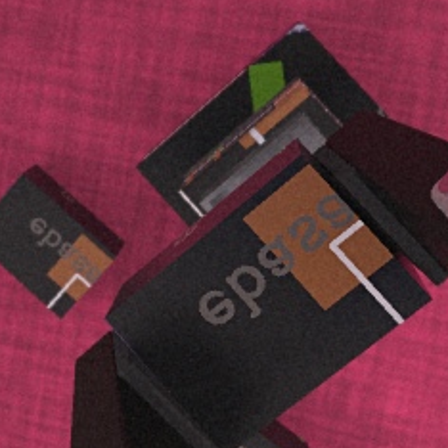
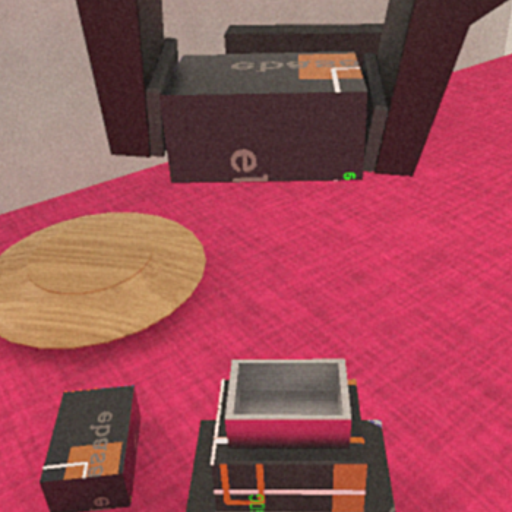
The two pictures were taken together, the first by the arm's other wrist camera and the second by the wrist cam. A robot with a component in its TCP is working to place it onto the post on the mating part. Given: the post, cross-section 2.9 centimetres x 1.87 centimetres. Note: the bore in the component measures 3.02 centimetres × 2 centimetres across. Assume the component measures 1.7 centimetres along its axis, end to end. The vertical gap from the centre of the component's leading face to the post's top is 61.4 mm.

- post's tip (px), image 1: (280, 193)
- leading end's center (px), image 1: (262, 273)
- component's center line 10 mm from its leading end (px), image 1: (262, 294)
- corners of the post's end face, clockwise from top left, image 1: (199, 203), (303, 115), (365, 182), (258, 269)
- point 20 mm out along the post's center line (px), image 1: (282, 213)
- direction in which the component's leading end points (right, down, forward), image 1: [0.22, -0.09, 0.97]
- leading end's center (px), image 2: (268, 154)
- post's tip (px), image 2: (288, 387)
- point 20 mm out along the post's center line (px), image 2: (286, 324)
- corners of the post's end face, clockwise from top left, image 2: (232, 359), (344, 359), (351, 419), (225, 418)
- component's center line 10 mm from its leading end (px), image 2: (266, 105)
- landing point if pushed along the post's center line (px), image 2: (276, 379)
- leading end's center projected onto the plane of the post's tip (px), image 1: (261, 193)
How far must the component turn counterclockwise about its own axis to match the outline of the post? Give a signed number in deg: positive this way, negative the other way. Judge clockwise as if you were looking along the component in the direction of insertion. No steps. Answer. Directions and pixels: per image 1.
0
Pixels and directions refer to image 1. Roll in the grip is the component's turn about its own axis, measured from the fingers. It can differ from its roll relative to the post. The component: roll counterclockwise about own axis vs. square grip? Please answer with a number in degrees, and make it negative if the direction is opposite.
-1
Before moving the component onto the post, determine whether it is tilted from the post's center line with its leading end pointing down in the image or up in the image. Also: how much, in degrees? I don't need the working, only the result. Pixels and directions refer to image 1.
0 degrees
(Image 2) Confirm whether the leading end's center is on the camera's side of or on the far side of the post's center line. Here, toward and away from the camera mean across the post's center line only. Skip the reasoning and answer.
far side
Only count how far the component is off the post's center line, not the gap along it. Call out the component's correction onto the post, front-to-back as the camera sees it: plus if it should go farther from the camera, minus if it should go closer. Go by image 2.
-2.7 mm
